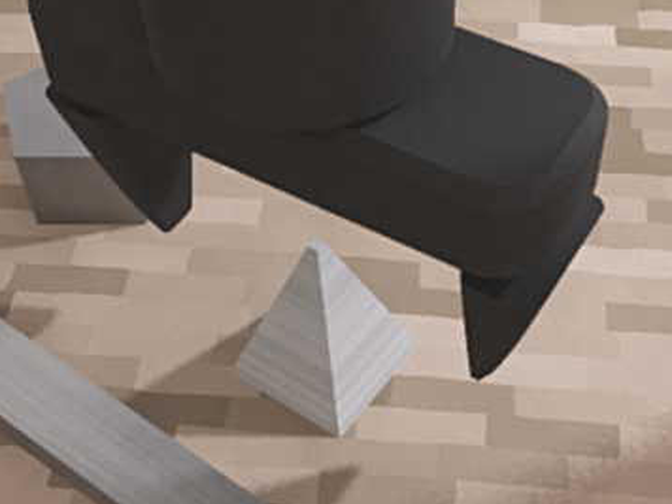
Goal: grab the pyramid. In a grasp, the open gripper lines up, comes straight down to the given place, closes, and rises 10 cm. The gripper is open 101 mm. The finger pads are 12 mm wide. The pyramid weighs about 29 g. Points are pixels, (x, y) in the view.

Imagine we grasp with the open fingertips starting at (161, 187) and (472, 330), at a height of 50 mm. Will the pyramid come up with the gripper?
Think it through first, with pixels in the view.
Way in: clear.
The fingers overlap it by 3 mm from their tips.
Width at the pads: 5 mm
Once gripped, the pads press on it about 20° from head-on.
Weight: about 29 g
Center of mass: (323, 329), 0 mm horizontally from the middle of where it's gripped
The pads can hold that.
Answer: Yes
